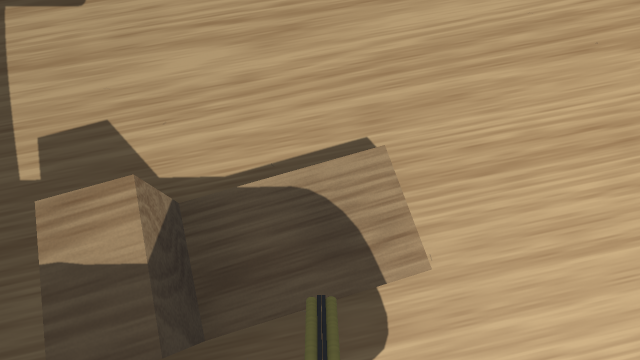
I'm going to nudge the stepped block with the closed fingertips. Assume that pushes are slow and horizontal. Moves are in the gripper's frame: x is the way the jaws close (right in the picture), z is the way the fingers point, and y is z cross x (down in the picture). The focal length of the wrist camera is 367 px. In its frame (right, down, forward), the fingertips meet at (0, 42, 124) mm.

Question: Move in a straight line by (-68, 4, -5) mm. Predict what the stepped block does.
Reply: It slides, and turns clockwise by about 25° (seen from above).

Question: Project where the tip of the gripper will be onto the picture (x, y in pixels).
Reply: (117, 329)

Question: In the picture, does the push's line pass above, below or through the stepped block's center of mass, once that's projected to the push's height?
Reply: Below it
